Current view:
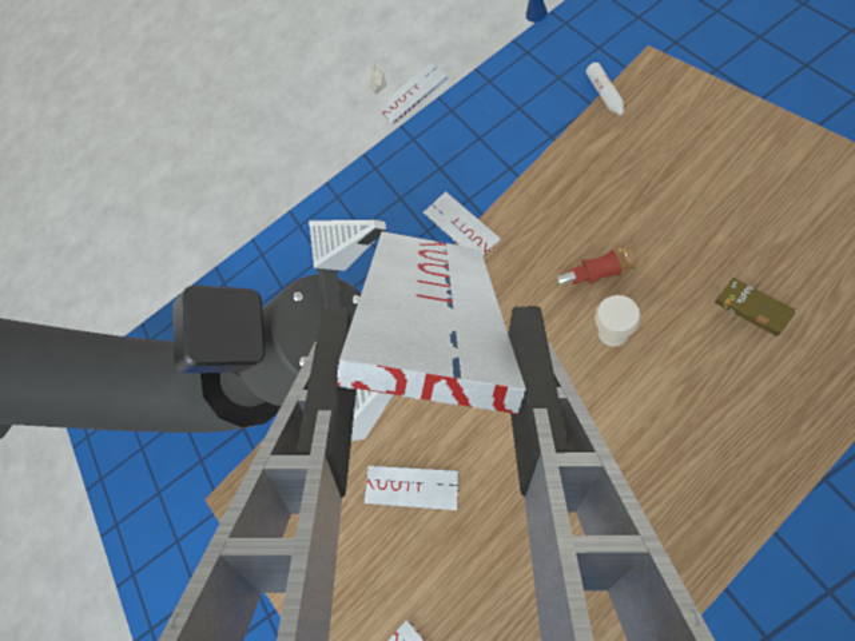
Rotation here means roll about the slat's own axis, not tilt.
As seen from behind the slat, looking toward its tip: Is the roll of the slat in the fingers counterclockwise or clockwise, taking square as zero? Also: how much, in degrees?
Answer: Clockwise, 11.2°
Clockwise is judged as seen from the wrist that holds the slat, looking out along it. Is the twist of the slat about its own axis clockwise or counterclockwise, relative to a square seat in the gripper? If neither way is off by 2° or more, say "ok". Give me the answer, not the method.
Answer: Clockwise
